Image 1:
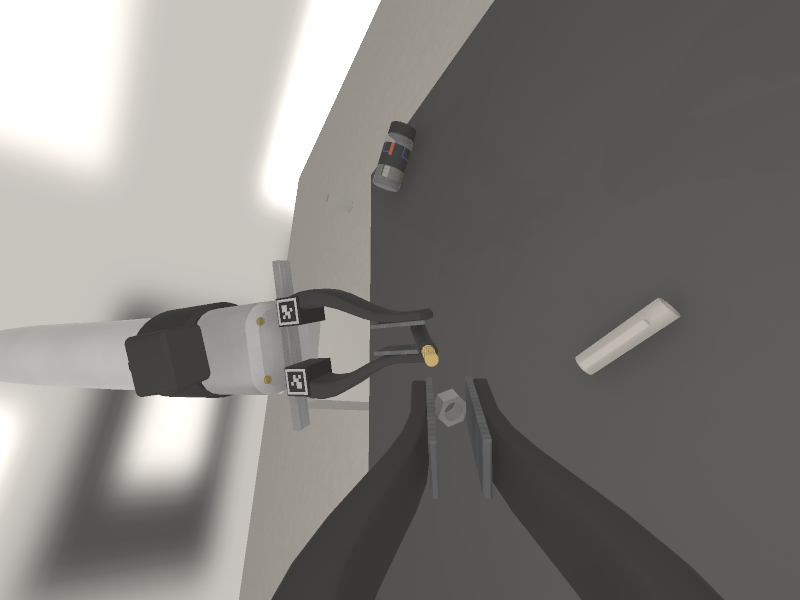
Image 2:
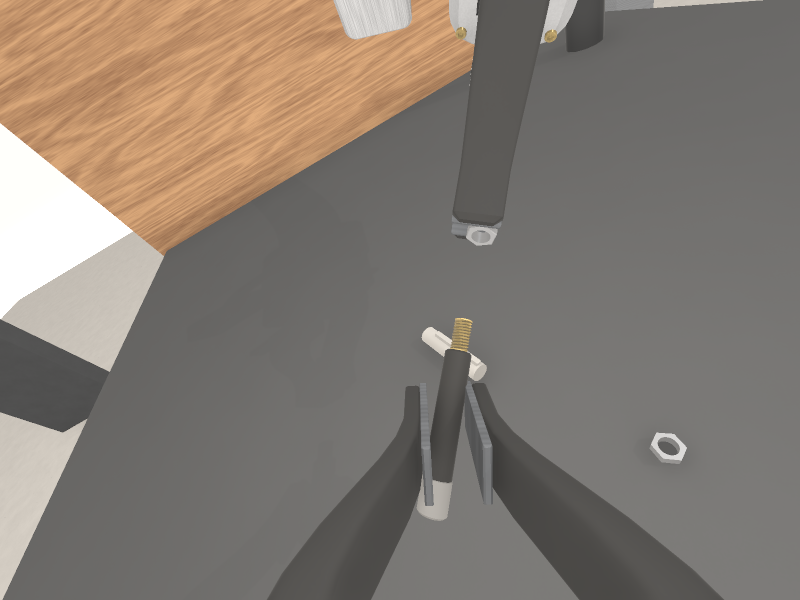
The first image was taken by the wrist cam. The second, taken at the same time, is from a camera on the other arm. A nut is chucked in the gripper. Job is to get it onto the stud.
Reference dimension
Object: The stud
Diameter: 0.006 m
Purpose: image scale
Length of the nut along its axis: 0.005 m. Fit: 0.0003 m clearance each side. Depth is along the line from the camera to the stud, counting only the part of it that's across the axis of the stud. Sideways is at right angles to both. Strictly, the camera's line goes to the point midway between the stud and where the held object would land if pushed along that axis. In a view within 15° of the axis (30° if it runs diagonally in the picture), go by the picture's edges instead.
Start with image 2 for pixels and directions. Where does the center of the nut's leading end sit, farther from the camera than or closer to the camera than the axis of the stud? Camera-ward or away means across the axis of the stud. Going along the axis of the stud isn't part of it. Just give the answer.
Closer
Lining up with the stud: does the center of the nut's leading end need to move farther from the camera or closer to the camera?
Farther
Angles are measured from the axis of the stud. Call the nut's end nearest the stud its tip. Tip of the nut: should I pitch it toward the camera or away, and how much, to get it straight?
Away, 14°
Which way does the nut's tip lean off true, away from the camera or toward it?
Toward
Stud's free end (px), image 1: (432, 360)
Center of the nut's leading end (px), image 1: (446, 403)
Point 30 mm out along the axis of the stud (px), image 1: (448, 399)
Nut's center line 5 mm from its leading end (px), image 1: (453, 411)
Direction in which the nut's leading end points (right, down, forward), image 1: [-0.33, -0.22, 0.92]
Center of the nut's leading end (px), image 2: (480, 236)
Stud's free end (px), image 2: (463, 320)
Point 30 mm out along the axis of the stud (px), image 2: (477, 238)
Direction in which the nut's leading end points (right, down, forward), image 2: [-0.25, 0.84, -0.47]
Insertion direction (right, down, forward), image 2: [-0.21, 0.94, -0.25]
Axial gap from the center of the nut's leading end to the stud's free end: 30 mm
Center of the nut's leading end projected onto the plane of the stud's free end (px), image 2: (467, 320)
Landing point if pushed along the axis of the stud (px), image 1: (430, 363)
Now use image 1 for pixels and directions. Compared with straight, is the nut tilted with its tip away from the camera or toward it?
It's tilted with its tip toward the camera.
